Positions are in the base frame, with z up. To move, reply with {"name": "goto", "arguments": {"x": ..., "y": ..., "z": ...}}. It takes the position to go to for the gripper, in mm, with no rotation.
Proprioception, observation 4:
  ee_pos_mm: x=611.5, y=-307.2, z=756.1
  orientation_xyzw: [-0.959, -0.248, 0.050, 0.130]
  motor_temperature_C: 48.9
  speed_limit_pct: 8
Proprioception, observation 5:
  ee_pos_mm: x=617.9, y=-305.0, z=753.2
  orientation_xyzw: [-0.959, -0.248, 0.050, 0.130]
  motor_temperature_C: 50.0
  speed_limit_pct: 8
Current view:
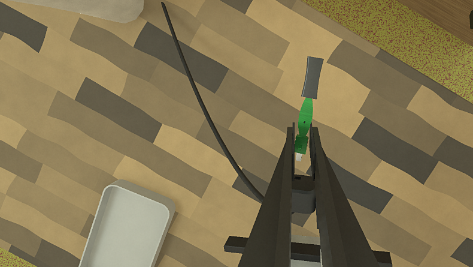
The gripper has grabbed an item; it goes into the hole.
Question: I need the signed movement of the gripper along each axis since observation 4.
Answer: x=6.4, y=2.2, z=-2.9

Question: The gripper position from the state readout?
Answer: x=617.9, y=-305.0, z=753.2

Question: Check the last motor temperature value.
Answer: 50.0 C
